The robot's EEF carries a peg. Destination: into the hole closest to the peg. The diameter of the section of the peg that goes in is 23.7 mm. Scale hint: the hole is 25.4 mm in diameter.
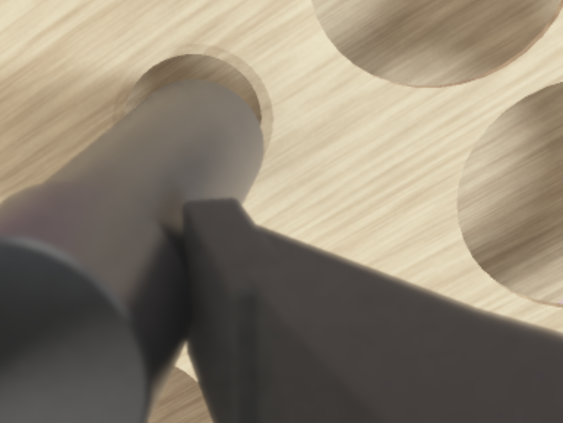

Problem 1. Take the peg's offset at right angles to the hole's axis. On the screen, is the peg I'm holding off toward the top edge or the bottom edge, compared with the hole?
bottom
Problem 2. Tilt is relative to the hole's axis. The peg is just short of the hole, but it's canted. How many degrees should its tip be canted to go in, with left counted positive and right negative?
+13°
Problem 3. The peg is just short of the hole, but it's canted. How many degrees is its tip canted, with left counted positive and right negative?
-13°
